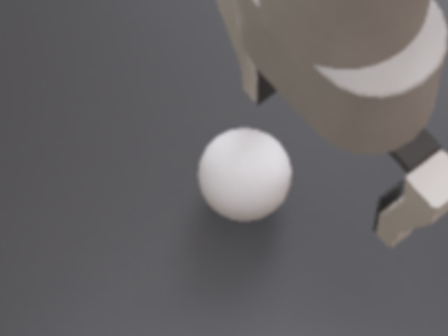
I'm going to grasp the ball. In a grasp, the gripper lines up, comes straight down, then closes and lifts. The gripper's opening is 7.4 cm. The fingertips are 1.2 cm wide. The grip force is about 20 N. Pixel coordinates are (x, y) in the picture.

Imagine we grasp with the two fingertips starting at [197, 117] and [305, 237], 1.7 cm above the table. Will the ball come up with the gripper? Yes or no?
Yes
